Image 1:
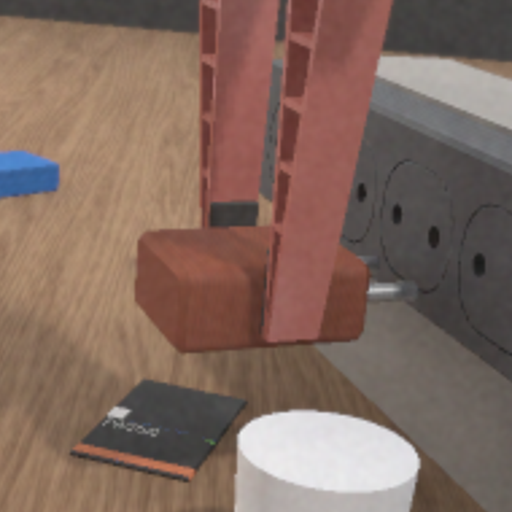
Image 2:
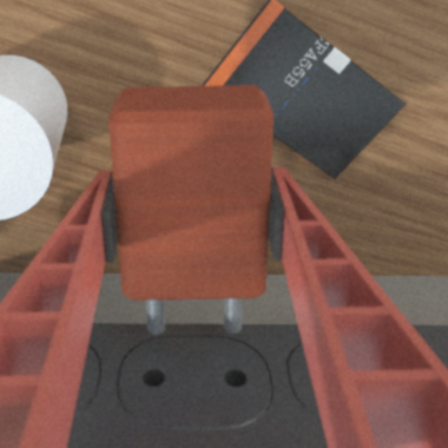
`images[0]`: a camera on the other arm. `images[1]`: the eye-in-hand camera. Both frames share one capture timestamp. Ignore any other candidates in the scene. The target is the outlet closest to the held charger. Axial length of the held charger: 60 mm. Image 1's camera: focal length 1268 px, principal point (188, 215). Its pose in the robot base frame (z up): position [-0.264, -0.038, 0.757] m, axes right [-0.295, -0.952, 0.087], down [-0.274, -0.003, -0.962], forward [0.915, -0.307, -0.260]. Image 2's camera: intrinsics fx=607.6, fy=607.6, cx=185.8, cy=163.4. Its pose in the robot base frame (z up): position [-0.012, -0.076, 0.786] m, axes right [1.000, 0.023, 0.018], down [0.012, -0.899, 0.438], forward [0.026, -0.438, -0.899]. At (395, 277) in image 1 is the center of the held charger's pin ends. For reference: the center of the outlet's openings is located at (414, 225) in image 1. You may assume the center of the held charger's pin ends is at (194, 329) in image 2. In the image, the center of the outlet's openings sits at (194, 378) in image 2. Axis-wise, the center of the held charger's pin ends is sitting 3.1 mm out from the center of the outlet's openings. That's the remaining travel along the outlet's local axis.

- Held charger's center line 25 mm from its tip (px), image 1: (300, 282)
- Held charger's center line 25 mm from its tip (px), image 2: (193, 243)
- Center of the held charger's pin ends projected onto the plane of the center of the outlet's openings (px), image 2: (194, 339)
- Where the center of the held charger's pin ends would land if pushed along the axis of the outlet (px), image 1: (407, 276)
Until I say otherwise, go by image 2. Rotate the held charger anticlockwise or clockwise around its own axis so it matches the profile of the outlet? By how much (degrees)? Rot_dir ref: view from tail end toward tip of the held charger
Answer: 1.1° anticlockwise
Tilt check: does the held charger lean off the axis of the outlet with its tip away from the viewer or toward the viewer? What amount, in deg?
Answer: 1.3° toward
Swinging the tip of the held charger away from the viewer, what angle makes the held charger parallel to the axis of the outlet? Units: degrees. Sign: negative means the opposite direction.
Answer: 1.3
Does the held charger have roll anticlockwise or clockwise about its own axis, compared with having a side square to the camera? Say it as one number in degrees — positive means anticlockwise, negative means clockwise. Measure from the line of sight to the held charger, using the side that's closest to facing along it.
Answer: 0.0
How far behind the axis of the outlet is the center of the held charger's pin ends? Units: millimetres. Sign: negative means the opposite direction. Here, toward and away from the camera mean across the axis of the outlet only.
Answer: 13
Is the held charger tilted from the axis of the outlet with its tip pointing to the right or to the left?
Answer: Right
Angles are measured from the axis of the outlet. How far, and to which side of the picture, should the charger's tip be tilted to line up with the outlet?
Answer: 2.5° to the left
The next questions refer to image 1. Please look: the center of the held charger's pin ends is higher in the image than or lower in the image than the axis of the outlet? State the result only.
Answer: Lower
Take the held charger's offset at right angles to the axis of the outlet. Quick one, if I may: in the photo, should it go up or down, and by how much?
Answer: Up, 12 mm
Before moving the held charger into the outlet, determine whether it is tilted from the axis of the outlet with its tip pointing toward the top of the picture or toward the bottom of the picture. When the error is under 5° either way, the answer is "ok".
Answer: ok
